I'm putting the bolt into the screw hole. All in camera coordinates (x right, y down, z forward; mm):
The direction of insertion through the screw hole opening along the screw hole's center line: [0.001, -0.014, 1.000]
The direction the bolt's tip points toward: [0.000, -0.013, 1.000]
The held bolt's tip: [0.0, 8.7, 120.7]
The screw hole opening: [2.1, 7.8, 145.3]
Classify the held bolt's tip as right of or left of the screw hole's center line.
Left

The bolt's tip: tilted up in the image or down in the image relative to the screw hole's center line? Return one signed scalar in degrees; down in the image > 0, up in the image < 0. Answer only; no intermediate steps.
0

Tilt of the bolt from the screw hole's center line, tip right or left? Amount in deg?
0°

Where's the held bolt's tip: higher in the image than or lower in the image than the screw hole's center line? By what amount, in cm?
Lower, 0.05 cm
